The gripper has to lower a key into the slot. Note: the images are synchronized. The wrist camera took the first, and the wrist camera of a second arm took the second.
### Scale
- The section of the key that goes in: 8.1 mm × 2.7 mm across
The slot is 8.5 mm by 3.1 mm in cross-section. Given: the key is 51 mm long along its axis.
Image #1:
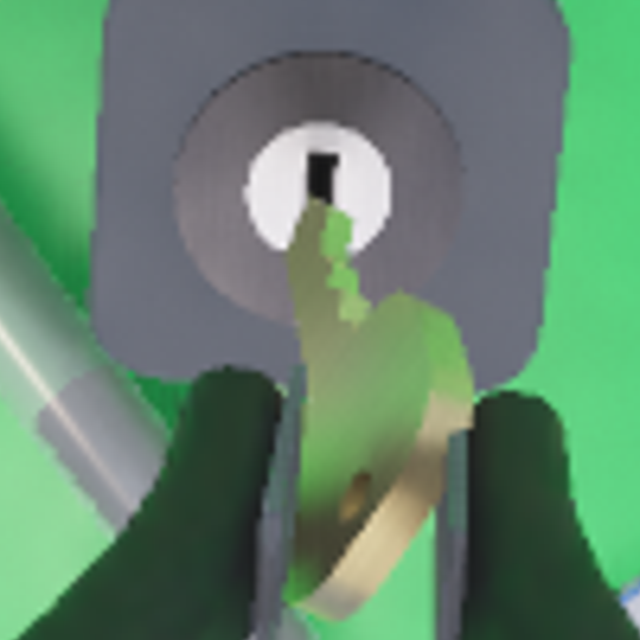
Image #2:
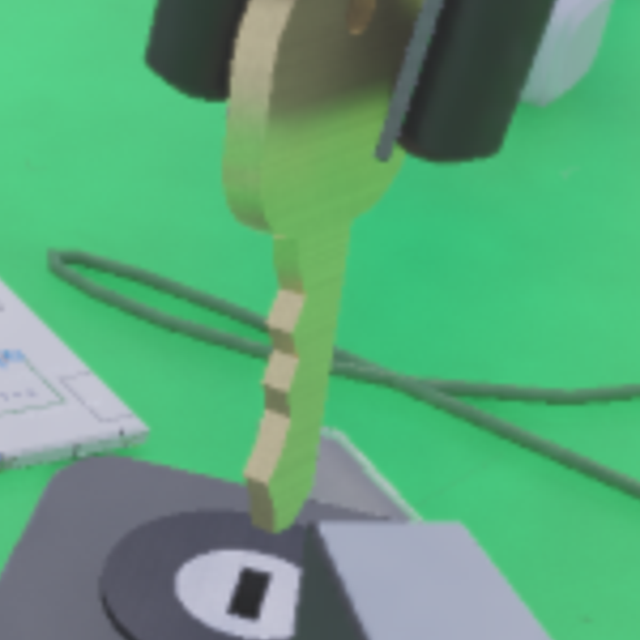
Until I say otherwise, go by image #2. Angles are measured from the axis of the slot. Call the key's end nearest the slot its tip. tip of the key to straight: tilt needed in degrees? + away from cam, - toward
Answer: +6°
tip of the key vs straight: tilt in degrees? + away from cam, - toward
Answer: -6°
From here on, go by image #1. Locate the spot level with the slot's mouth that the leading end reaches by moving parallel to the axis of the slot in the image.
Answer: (315, 177)
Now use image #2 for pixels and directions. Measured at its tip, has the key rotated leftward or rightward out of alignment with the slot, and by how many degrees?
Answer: Rightward, 5°
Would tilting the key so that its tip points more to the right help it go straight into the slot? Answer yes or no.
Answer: no
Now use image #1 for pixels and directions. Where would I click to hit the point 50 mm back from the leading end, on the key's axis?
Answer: (382, 533)
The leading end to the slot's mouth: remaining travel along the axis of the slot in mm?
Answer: 9.1 mm
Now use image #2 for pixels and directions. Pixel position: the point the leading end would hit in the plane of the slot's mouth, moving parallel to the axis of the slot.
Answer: (251, 604)
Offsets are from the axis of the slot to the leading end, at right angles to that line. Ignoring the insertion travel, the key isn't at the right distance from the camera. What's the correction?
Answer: Move it farther from the camera.
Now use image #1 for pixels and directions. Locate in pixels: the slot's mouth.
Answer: (319, 192)
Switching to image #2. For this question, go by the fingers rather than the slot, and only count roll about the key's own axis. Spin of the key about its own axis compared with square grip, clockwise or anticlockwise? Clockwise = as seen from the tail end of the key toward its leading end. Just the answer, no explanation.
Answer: Clockwise
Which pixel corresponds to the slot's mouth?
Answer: (249, 594)
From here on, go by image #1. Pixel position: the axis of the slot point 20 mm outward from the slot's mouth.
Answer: (322, 273)
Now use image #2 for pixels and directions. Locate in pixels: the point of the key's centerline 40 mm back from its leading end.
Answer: (330, 84)
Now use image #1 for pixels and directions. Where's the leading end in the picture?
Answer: (316, 211)
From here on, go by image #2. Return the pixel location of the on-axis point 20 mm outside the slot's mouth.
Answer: (292, 414)
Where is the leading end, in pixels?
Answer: (270, 525)
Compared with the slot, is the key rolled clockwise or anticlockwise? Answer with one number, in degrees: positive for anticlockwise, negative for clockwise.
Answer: -27
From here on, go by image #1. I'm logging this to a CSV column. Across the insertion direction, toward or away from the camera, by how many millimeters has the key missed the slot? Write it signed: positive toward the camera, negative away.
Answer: 1.6
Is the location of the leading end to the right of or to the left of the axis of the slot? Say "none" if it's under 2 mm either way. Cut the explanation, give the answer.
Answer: none
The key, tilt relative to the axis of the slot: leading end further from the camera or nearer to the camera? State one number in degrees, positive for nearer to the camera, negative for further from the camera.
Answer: 7
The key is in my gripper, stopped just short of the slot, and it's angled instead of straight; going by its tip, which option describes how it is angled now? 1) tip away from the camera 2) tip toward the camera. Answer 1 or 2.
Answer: 2
